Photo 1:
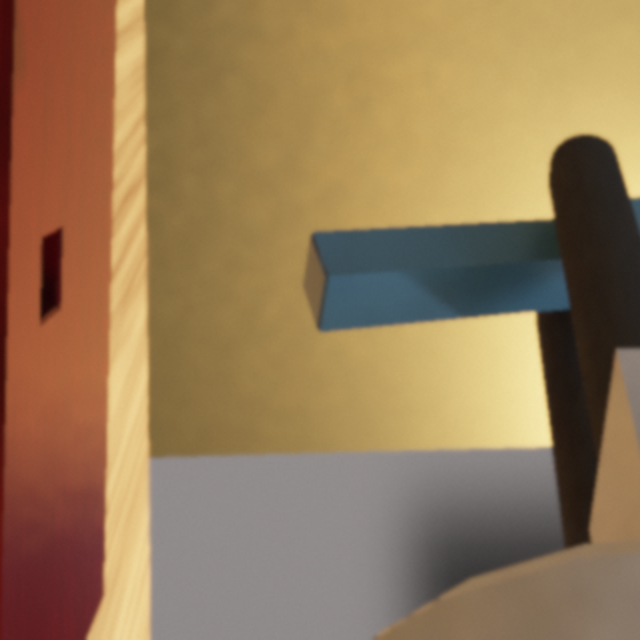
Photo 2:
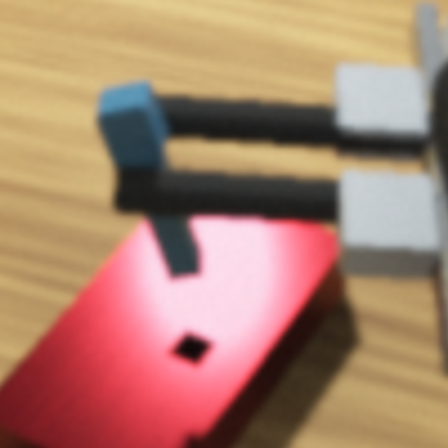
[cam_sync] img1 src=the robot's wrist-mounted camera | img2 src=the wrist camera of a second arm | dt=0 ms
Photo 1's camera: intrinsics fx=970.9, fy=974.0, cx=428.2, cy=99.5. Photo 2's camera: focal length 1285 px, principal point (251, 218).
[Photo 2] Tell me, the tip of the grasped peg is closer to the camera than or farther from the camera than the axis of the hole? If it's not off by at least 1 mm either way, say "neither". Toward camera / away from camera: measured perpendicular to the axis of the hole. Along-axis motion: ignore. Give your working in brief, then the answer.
Photo 2: tip at (187, 268), hole at (192, 348)
Photo 1: tip at (313, 281), hole at (51, 274)
Let g be the gap along the axis, d the offset away from photo 2's camera, and s the offset to the right in photo 2
s ≈ 1.1 mm
In photo 2 it looks 20.0 mm out along the axis: 0.64 g + 0.77 d = 20.0
In photo 1 it looks 30.1 mm out along the axis: 0.97 g + 0.17 d - 0.15 s = 30.1
Solving: g = 31.2 mm, d = 0.0 mm
Answer: neither
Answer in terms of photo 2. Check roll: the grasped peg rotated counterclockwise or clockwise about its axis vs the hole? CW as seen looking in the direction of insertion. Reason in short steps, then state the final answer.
Across its tip, its midline runs from (172, 271) to (202, 266)
Matched to the hole, that would run from (175, 266) to (200, 271)
So it's rolled about 30° counterclockwise
Answer: Counterclockwise
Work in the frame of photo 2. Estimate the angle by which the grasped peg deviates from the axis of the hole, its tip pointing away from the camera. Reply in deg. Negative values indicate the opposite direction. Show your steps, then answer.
If it were straight, the grasped peg would be seen about 43° from end-on
It's seen about 51° from end-on
Its back end leans 51 - 43 = 8° farther from the camera, so its tip points closer to the camera
Answer: -8
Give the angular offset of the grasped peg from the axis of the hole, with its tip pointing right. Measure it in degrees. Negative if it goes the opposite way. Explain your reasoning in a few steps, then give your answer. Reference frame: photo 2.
Tip at (187, 268)
50 mm back along its center line: (126, 110)
If it were straight, that would be at (171, 118)
The difference has a component of 44.6 px left
At about 4.4 px/mm, that's 44.6 / 4.4 = 10.1 mm
Its back end leans asin(10.1 / 50) = 12° that way, so its tip points right
Answer: 12
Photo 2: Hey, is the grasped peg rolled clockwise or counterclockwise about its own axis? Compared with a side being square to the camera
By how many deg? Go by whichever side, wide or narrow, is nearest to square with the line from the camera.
Hard to tell from this view: probably between 43° clockwise and 0°. A closer look or another angle would help.
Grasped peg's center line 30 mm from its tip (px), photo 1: (530, 265)
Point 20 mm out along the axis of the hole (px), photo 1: (222, 273)
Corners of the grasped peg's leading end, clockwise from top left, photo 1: (310, 236), (324, 277), (316, 327), (302, 285)
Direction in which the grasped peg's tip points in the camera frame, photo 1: [-0.93, 0.00, -0.36]
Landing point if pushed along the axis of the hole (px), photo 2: (195, 347)
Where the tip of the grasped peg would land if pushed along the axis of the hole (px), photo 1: (50, 283)
